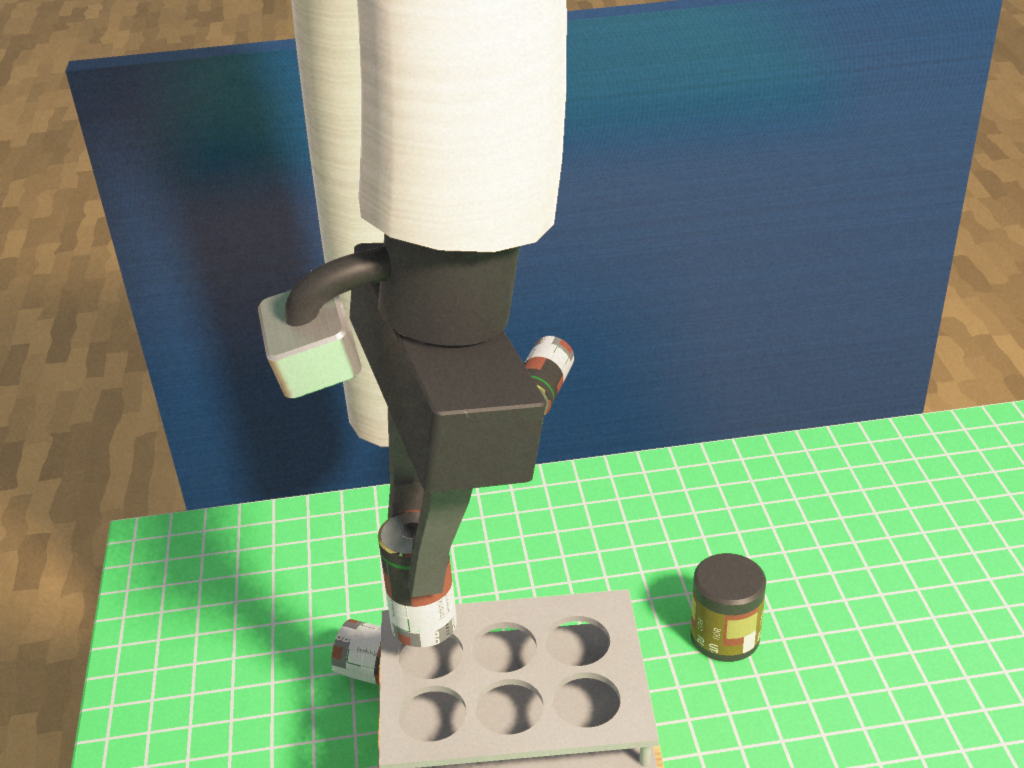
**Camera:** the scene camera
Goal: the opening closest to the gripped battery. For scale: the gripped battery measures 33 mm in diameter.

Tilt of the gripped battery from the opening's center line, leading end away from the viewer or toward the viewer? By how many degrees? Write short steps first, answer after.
If it were straight, the gripped battery would be seen about 43° from end-on
It's seen about 45° from end-on
Its upper end leans 45 - 43 = 2° away from the viewer, so its leading end points toward the viewer
=> 2 degrees toward
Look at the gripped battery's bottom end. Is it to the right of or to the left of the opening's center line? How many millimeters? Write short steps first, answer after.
Leading end at (424, 623), opening at (430, 653)
Gap along the axis ≈ 18.9 mm
Pushed straight in, it lands at (427, 648)
Its miss has a component of 2.5 px to the left
Scale that way ≈ 1.97 px/mm
Offset = 2.5 / 1.97 = 1.3 mm
=> 1.3 mm left
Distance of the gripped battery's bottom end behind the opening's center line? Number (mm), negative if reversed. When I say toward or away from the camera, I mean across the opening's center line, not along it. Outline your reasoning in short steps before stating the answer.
Leading end at (424, 623), opening at (430, 653)
Gap along the axis ≈ 18.9 mm
Pushed straight in, it lands at (427, 648)
Its miss has a component of 5.1 px away from the viewer
Scale that way ≈ 1.5 px/mm
Offset = 5.1 / 1.5 = 3.4 mm
=> 3.4
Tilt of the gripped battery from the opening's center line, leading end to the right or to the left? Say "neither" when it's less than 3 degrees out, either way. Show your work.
Leading end at (424, 623)
50 mm back along its center line: (414, 549)
If it were straight, that would be at (414, 552)
The difference has a component of 0.0 px to the right
At about 2.1 px/mm, that's 0.0 / 2.1 = 0.0 mm
Its upper end leans asin(0.0 / 50) = 0° that way
=> neither
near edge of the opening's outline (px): (433, 678)
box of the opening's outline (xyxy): [397, 628, 463, 679]
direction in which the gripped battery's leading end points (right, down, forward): [0.05, 0.82, 0.57]
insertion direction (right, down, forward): [0.05, 0.80, 0.60]
